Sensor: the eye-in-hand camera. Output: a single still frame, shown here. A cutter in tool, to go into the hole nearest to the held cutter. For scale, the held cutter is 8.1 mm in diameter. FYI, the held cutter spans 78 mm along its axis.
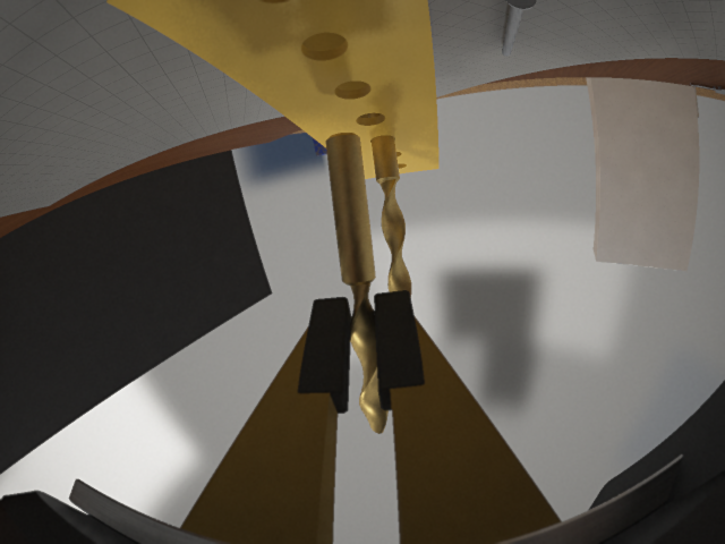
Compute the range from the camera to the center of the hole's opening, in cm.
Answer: 7.3 cm
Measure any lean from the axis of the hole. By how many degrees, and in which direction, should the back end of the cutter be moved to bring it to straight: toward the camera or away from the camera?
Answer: 5.8°, toward the camera
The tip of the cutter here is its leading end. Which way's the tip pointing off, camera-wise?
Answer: Toward the camera.
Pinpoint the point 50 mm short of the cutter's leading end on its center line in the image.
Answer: [366, 340]
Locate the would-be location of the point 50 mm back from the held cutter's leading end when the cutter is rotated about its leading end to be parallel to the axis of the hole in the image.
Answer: [365, 348]
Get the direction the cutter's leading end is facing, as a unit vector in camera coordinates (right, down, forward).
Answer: [-0.11, -0.98, -0.16]
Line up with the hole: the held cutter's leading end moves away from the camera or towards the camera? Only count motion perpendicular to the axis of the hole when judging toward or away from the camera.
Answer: towards
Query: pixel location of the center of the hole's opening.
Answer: [352, 90]
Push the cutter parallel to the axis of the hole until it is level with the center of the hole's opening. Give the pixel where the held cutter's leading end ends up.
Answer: [338, 99]
